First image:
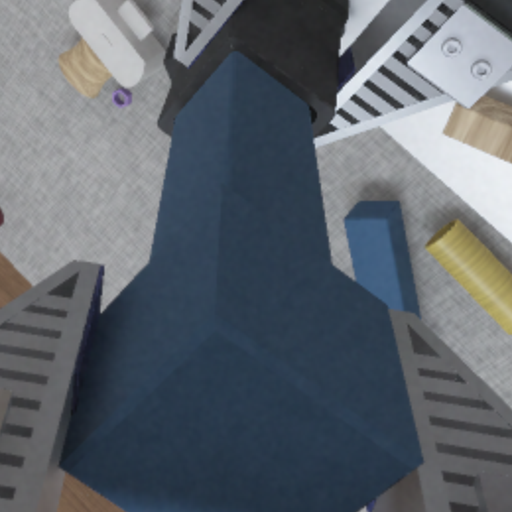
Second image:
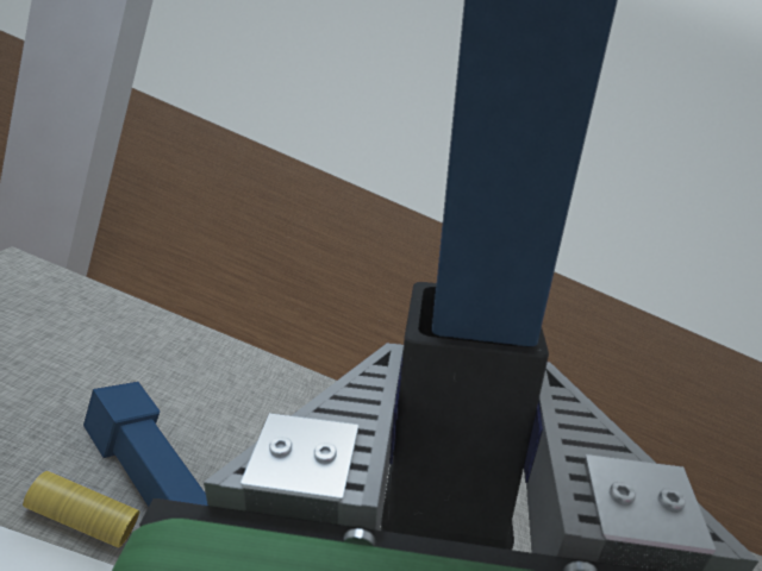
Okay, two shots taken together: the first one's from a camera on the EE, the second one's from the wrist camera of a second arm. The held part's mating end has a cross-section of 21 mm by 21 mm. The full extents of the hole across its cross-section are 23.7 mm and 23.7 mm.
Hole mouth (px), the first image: [243, 119]
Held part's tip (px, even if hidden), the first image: [241, 113]
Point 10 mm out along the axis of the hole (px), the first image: [238, 142]
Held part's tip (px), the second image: [484, 312]
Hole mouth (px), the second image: [474, 314]
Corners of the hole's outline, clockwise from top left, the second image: [423, 285], [523, 296], [536, 349], [417, 335]
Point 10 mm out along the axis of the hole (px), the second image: [480, 272]
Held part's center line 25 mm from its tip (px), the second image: [501, 206]
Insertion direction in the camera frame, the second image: [-0.06, 0.90, 0.43]
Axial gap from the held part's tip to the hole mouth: 1.7 mm
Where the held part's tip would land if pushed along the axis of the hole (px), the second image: [483, 319]
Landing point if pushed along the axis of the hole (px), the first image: [242, 109]
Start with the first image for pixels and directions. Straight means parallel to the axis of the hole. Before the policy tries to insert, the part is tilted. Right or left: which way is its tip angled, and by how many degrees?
Left, 5 degrees
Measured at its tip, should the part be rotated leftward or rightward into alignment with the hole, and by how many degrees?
Rightward, 5°
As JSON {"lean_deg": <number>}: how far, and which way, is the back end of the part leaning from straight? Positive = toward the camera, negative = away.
{"lean_deg": 7}
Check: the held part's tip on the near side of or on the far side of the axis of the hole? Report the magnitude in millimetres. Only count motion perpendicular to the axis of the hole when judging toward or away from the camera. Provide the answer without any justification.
2.4 mm to the near side
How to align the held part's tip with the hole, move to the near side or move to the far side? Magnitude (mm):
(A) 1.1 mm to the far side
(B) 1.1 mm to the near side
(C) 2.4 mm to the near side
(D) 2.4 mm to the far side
D
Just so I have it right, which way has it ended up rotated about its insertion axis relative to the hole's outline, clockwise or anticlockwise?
Clockwise
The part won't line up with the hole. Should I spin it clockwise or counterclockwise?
Spin it 2° counterclockwise.
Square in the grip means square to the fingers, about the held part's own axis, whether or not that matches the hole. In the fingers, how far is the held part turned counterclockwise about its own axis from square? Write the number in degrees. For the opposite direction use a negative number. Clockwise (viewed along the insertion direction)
-31
